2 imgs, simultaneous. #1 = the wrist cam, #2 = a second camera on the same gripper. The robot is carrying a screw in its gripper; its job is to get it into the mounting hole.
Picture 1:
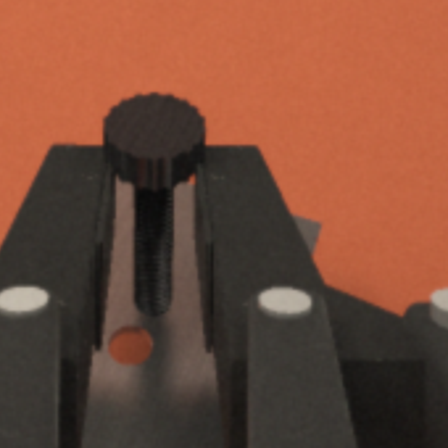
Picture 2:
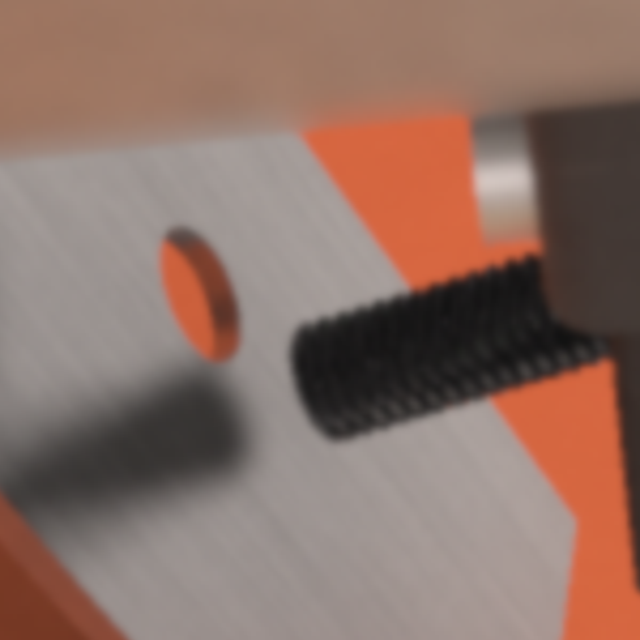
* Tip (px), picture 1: (152, 301)
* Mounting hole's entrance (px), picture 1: (130, 345)
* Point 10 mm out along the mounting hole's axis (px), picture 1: (129, 297)
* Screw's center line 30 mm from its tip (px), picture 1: (154, 141)
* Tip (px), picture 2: (318, 384)
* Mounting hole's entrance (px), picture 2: (201, 294)
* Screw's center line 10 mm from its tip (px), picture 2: (509, 325)
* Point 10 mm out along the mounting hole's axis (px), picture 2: (387, 226)
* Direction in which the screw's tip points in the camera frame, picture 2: [-0.92, 0.21, 0.34]
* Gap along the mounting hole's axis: 3 mm
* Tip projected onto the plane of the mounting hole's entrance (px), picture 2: (268, 401)
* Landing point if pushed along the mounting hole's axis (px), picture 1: (152, 314)

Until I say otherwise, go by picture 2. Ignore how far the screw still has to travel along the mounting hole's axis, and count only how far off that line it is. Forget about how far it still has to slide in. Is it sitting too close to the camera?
No

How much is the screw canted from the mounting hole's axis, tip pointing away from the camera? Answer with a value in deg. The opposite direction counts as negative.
-3
